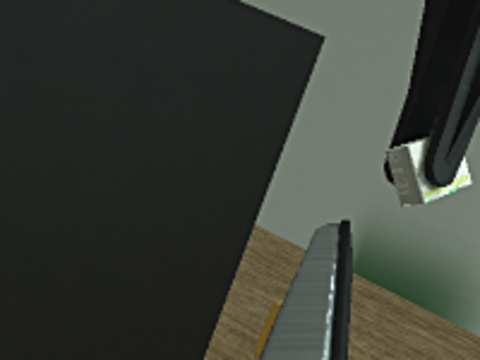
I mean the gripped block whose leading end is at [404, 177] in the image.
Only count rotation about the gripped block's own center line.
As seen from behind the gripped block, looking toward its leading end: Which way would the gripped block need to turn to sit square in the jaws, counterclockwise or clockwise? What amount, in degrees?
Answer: counterclockwise, 9.2°
